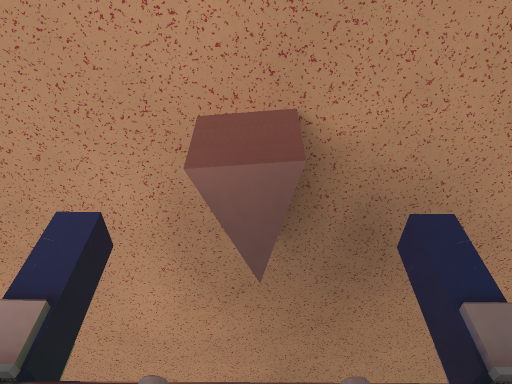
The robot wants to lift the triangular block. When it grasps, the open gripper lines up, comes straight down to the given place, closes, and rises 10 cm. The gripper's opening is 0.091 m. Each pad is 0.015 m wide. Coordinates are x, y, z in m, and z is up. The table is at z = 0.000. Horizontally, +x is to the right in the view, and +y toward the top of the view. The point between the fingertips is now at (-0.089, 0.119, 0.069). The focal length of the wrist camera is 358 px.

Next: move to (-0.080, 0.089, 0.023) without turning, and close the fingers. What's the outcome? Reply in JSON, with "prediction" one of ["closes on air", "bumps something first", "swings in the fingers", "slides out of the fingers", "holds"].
{"prediction": "holds"}
